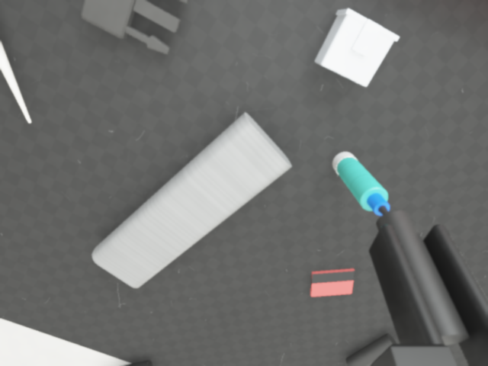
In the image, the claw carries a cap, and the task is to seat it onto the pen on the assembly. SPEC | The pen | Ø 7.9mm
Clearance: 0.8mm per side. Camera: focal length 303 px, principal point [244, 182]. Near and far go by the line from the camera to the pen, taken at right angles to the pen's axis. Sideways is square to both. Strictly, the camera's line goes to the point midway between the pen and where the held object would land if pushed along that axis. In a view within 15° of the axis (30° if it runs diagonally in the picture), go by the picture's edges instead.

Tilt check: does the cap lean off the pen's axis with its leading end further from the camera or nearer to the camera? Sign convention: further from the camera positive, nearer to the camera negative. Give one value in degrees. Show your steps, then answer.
If it were straight, the cap would be seen about 44° from end-on
It's seen about 60° from end-on
Its tail end leans 60 - 44 = 16° further from the camera, so its leading end points nearer to the camera
Answer: -16

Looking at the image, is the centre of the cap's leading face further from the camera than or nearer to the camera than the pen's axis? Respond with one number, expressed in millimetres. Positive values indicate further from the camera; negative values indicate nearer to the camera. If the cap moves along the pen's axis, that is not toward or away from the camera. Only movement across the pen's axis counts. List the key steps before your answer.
Leading end at [392, 219], pen at [387, 215]
Gap along the axis ≈ 9.7 mm
Pushed straight on, it lands at [382, 206]
Its miss has a component of 9.9 px nearer to the camera
Scale that way ≈ 1.79 px/mm
Offset = 9.9 / 1.79 = 5.5 mm
Answer: -5.5

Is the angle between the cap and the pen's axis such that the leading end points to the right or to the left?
right

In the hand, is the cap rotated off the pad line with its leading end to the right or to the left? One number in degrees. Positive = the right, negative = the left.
-2

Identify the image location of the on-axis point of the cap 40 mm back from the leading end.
[437, 322]

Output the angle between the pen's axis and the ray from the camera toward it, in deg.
43°

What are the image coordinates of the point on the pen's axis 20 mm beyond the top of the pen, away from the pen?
[411, 244]

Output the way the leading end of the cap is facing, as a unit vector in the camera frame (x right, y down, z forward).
[-0.03, -0.75, 0.66]

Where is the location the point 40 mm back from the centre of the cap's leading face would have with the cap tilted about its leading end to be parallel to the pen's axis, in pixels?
[457, 297]

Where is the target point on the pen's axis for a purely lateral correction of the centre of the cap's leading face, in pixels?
[398, 228]

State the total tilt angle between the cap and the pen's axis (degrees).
21°
